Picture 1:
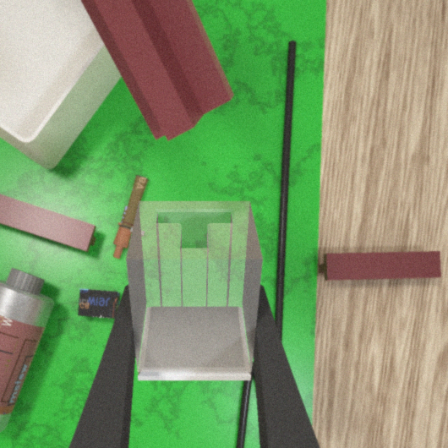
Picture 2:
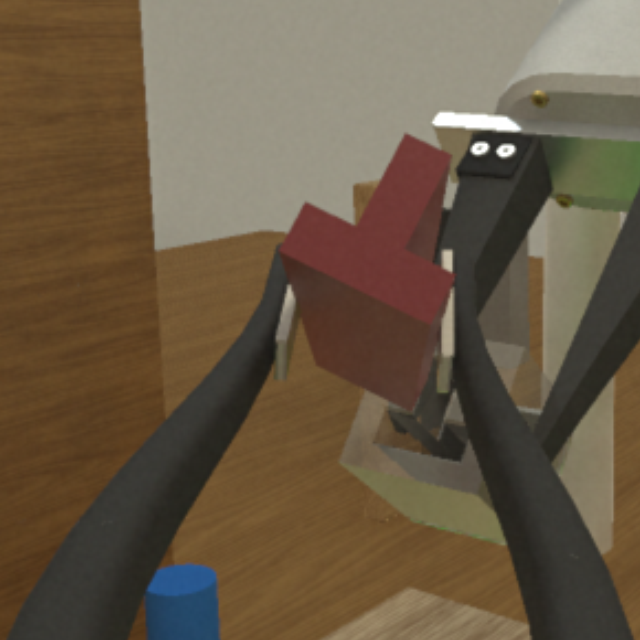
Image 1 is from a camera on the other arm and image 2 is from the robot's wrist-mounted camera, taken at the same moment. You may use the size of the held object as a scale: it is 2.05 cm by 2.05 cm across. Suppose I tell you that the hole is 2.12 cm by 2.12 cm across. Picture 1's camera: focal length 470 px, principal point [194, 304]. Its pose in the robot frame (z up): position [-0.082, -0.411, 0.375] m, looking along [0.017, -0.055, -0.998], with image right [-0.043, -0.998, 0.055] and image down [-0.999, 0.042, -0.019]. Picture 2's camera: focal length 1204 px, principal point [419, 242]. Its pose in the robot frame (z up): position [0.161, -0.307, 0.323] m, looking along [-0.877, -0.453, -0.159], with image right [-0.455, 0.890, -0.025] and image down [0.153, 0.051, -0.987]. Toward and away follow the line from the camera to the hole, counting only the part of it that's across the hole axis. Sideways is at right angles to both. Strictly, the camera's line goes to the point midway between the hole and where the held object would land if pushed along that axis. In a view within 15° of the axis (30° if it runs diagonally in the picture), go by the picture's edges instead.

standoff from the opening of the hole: 27.7 mm
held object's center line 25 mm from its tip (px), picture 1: [133, 11]
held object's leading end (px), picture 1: [189, 123]
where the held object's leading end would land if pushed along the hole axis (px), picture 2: [438, 396]

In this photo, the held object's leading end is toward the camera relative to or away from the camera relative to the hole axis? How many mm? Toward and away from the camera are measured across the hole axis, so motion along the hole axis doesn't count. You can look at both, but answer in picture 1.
toward, 2.1 mm

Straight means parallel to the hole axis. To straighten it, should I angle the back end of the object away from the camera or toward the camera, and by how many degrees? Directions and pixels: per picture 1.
Toward the camera, 9 degrees

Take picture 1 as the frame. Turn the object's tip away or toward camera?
away
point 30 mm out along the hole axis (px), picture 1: [194, 110]
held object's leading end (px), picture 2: [387, 341]
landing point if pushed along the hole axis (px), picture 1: [190, 230]
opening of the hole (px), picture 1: [194, 227]

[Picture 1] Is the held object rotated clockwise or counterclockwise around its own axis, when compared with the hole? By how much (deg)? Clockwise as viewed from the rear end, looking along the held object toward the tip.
clockwise, 9°

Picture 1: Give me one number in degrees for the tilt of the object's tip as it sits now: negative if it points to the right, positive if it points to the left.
-28°
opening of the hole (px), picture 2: [430, 404]
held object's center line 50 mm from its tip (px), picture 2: [389, 286]

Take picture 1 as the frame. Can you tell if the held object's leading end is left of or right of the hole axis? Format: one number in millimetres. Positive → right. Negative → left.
-1.1

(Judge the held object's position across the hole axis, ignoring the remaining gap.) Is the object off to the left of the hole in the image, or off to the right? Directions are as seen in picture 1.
It's off to the left.
